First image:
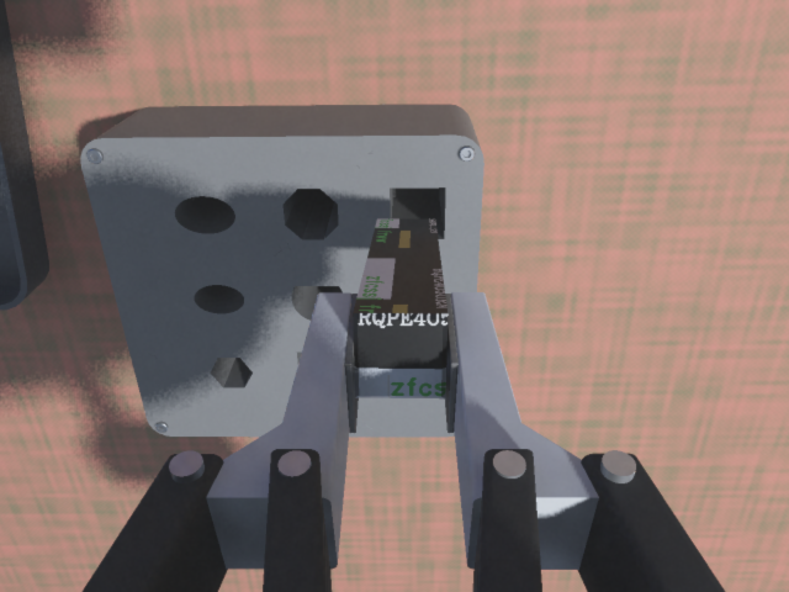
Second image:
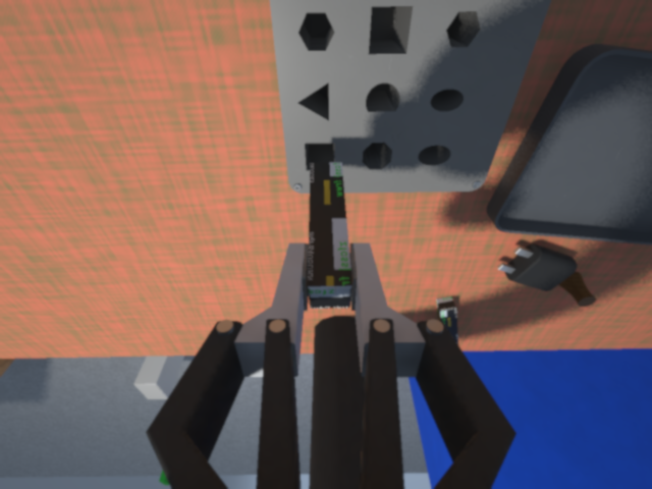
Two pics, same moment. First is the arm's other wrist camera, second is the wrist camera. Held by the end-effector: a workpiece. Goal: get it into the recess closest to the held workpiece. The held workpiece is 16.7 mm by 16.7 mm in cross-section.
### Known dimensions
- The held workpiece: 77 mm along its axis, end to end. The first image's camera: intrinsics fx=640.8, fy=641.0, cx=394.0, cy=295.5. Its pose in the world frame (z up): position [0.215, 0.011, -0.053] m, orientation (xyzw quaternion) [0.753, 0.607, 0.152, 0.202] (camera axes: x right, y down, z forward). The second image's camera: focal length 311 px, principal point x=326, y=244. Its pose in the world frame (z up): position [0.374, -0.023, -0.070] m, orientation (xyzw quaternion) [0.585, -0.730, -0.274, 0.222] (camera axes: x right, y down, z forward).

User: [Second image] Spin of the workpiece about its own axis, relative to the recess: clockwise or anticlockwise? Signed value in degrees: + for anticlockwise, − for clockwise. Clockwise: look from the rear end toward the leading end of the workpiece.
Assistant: 0

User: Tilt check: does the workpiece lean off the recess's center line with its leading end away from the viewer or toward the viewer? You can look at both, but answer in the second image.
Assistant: toward

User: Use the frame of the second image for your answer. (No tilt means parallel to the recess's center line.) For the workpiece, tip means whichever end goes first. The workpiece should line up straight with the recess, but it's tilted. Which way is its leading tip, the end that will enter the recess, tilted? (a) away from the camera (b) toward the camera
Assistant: b

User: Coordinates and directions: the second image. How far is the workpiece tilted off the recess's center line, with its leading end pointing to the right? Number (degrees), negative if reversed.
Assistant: -1
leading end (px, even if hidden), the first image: x=406, y=246
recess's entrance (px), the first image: x=417, y=214
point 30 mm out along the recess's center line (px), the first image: x=419, y=254
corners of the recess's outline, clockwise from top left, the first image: x=389, y=188, x=445, y=187, x=444, y=239, x=390, y=239
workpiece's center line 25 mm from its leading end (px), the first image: x=405, y=271
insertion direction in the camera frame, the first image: [0.02, -0.49, 0.87]
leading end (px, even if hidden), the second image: x=326, y=174
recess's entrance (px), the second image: x=320, y=157
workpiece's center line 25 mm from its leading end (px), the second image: x=327, y=206
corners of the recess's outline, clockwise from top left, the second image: x=304, y=143, x=334, y=142, x=334, y=170, x=306, y=170
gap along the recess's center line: 22.7 mm
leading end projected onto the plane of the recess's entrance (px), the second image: x=325, y=155
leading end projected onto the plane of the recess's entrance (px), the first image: x=406, y=216

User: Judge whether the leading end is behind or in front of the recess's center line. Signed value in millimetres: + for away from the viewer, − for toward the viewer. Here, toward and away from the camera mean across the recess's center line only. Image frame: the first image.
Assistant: +0.8
